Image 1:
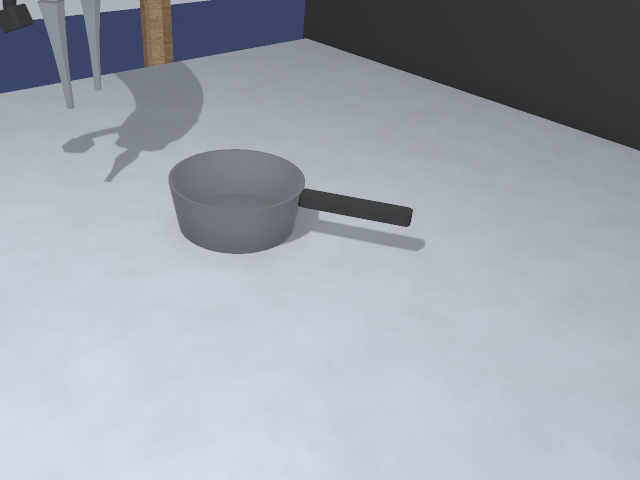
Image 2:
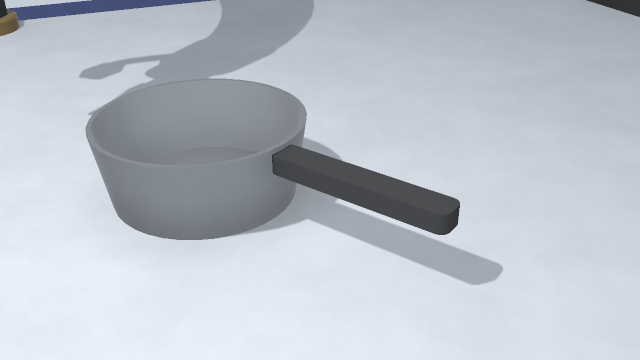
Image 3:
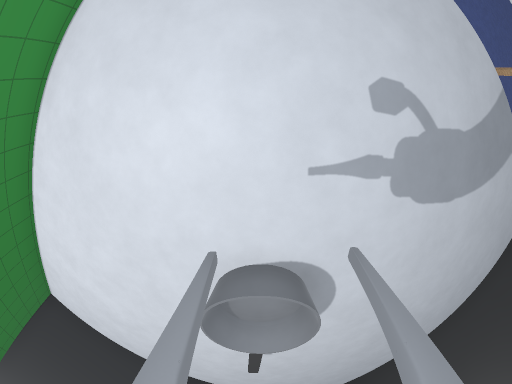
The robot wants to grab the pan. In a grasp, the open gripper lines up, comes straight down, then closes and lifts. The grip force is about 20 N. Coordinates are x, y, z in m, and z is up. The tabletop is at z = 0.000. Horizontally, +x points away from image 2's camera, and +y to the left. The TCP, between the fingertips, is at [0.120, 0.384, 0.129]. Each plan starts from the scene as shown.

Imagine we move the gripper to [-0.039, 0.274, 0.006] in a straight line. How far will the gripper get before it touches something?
About 0.138 m

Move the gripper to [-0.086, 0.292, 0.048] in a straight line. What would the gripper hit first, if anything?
The pan

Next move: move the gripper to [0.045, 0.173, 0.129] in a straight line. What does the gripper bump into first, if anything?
Nothing

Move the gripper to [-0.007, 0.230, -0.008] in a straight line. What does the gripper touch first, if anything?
The pan
